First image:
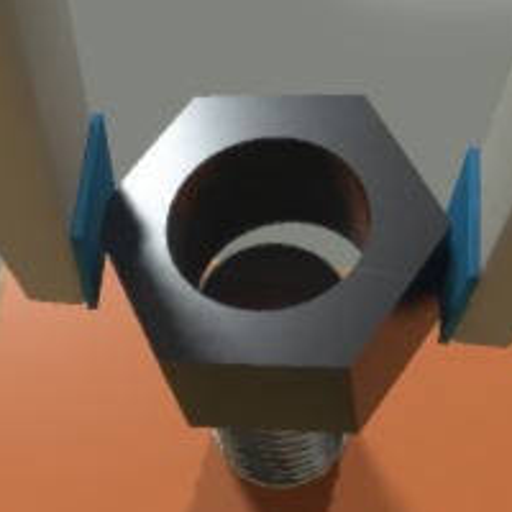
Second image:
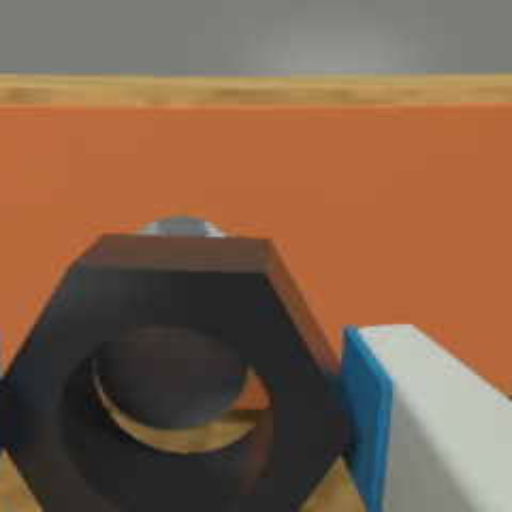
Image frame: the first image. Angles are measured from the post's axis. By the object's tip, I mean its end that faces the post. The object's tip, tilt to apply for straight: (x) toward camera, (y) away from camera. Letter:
y
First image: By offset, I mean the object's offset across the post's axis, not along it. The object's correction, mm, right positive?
-1.6 mm
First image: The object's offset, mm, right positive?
1.6 mm
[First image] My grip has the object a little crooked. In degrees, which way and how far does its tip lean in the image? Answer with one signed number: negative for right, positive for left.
-5°
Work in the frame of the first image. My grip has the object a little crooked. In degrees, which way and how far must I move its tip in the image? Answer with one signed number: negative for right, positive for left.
5°
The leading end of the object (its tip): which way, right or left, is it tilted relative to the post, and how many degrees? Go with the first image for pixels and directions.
Right, 5°
